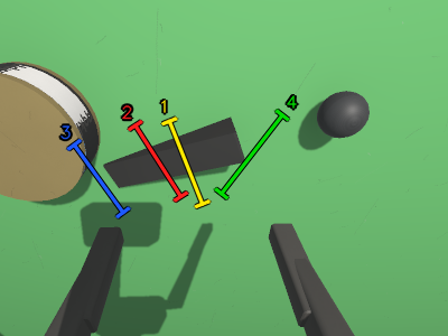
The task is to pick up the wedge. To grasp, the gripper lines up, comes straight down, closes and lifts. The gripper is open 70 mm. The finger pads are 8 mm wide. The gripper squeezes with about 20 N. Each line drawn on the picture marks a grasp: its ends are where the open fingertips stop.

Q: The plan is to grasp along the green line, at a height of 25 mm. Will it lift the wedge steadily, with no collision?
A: No.
